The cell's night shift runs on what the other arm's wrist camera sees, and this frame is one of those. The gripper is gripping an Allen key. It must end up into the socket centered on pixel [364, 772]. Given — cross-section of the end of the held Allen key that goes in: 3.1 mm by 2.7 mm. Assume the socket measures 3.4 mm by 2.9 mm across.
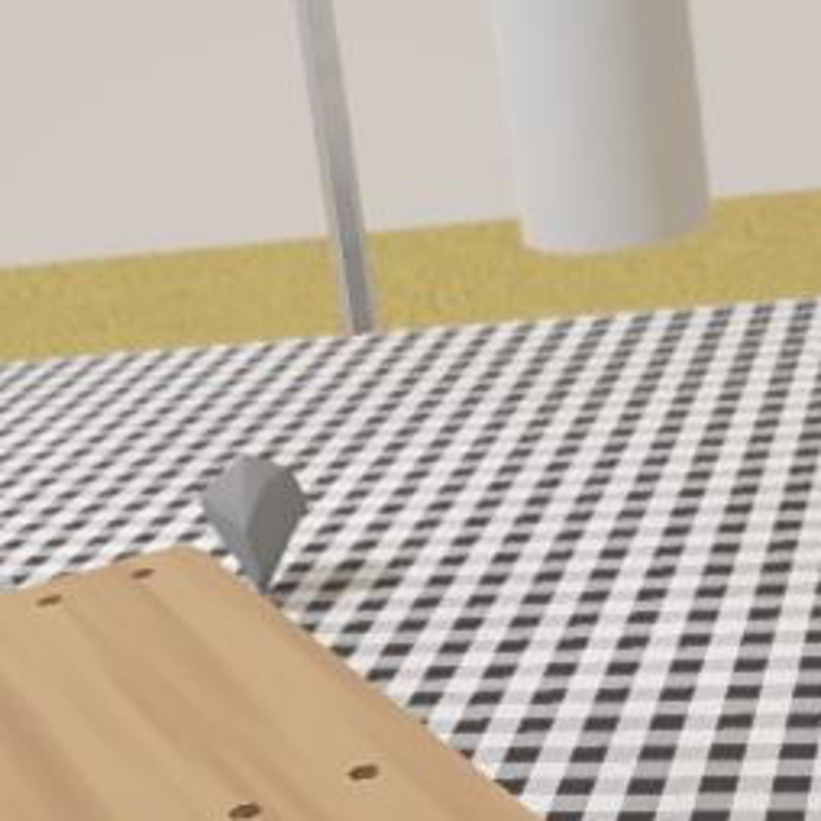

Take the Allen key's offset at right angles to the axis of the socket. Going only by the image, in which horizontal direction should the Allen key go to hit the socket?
Leftward

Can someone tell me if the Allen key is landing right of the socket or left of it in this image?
It's landing right of it.

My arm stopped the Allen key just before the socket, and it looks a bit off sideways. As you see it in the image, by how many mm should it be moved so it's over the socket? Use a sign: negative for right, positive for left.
+6.1 mm
